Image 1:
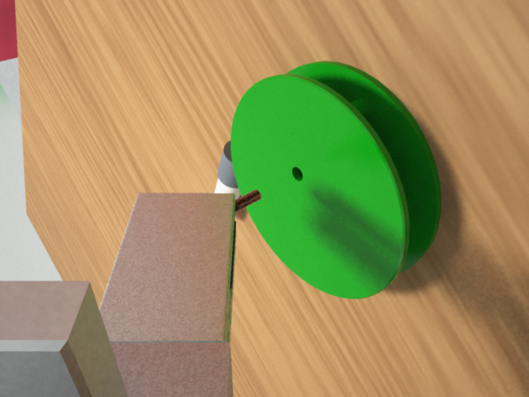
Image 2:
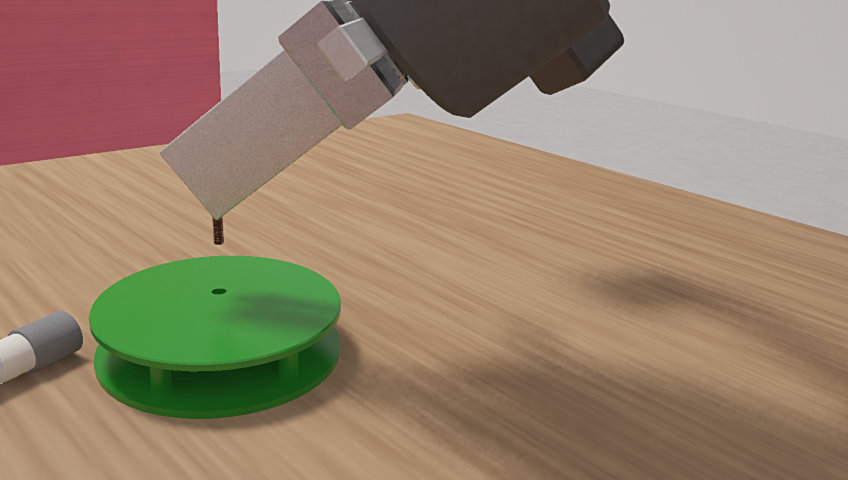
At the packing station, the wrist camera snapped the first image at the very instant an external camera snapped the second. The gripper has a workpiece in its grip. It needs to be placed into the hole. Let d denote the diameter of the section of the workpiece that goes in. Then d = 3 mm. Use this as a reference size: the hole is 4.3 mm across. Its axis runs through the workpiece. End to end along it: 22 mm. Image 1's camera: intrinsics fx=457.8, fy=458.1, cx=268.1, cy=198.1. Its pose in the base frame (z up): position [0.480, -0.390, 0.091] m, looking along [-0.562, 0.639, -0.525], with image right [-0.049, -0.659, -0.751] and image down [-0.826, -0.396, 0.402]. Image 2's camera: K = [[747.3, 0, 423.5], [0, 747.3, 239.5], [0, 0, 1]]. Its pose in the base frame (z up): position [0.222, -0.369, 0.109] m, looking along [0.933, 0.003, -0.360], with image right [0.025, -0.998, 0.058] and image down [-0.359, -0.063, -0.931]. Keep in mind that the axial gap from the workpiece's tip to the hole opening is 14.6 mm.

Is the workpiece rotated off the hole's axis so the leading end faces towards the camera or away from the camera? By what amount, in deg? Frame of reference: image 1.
towards, 1°
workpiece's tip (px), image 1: [258, 194]
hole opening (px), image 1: [297, 174]
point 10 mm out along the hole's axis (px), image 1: [270, 188]
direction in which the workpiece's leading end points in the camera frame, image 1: [0.76, -0.40, 0.52]
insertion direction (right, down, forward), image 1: [0.75, -0.40, 0.52]
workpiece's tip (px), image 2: [218, 243]
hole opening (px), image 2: [219, 291]
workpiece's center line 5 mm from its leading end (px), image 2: [217, 226]
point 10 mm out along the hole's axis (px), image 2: [217, 259]
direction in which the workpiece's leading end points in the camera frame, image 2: [-0.05, 0.93, 0.37]
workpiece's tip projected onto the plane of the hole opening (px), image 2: [220, 290]
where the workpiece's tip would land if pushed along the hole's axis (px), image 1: [298, 173]
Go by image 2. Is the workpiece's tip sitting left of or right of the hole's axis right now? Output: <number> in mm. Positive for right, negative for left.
1
